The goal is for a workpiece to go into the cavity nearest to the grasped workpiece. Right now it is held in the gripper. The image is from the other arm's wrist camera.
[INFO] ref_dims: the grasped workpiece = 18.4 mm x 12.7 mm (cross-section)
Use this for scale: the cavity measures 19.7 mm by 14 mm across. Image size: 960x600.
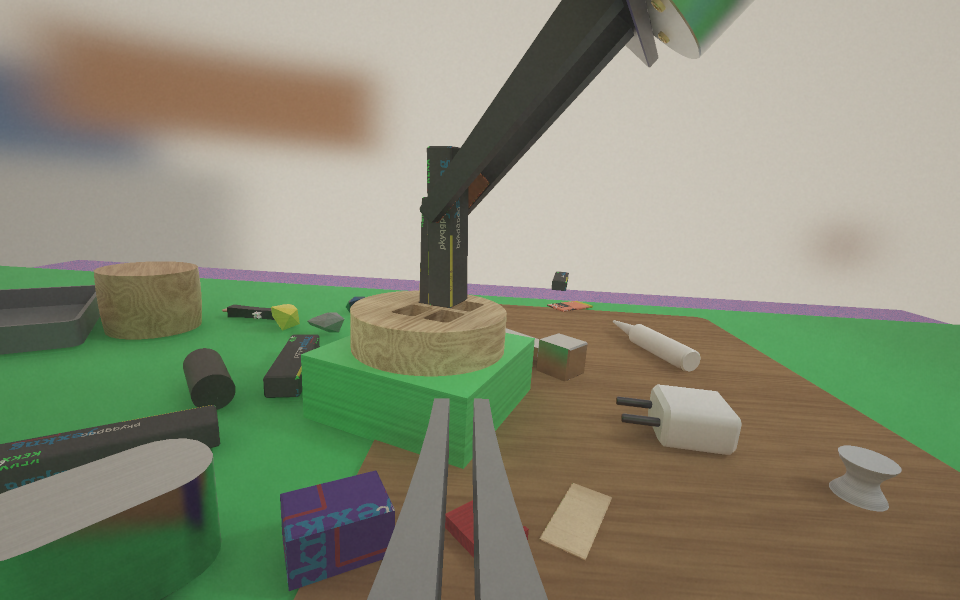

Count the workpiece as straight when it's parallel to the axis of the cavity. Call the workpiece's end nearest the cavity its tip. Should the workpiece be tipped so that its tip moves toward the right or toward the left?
Its tip should move toward the left.
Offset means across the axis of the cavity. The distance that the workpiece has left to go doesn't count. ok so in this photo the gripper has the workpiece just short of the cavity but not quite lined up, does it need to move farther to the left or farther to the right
farther to the left
